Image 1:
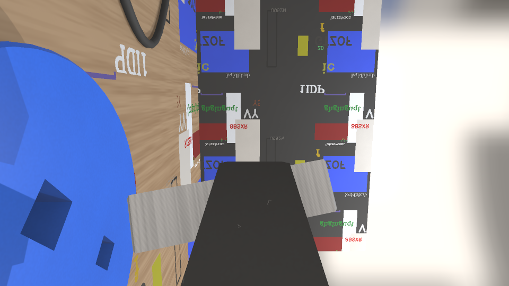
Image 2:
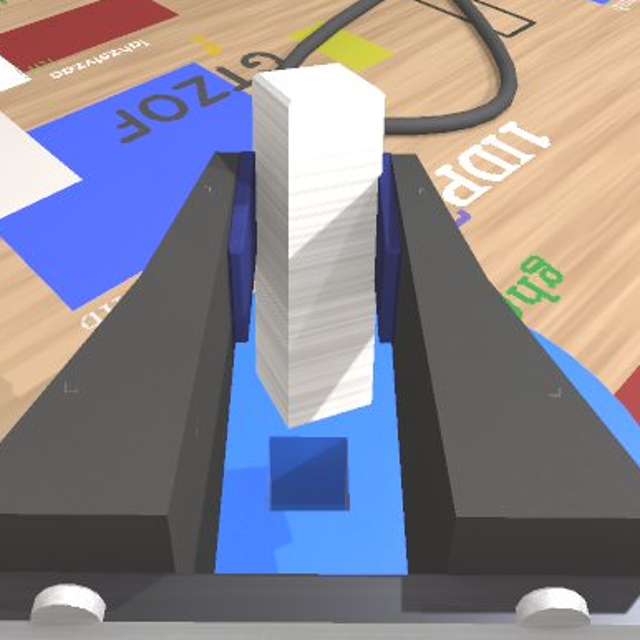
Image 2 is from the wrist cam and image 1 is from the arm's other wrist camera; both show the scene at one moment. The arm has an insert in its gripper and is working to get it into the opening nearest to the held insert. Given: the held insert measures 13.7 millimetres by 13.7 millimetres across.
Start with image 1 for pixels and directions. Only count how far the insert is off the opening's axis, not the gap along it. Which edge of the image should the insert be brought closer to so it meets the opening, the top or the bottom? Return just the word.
top
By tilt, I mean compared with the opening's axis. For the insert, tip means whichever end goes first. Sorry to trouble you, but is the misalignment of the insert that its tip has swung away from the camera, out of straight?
No
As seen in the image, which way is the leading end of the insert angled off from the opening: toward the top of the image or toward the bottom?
bottom
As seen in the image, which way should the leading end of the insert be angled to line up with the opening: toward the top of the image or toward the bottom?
top
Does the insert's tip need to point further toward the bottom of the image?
No
